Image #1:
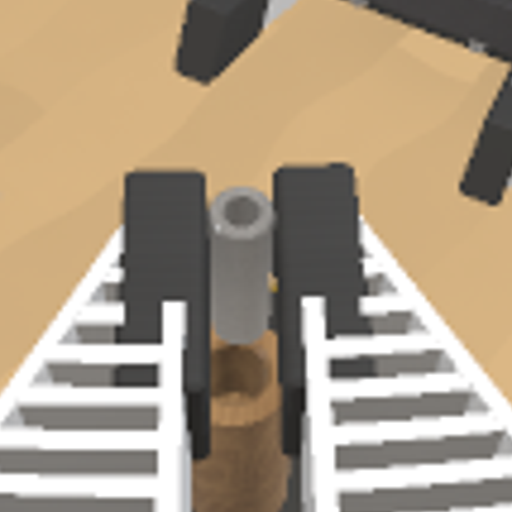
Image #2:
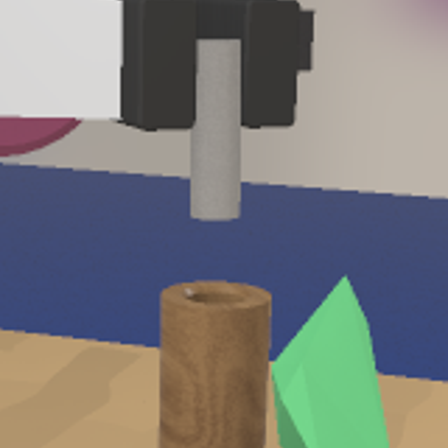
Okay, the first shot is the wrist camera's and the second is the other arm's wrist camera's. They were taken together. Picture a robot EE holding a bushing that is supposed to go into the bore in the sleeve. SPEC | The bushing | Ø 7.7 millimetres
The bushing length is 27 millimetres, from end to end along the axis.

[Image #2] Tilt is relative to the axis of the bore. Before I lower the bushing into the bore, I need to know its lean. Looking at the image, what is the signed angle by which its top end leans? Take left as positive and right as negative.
2°
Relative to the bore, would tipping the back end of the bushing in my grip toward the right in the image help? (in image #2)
Yes
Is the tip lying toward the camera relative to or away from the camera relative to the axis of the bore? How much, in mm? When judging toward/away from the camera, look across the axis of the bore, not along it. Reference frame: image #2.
Toward, 2 mm
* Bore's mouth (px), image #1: [232, 371]
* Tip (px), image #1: [240, 320]
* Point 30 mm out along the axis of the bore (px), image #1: [228, 261]
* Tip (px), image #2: [215, 215]
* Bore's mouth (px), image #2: [216, 294]
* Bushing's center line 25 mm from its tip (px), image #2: [215, 51]
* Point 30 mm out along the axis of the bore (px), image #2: [222, 105]
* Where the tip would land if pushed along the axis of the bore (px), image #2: [212, 297]
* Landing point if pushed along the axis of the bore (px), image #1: [241, 364]
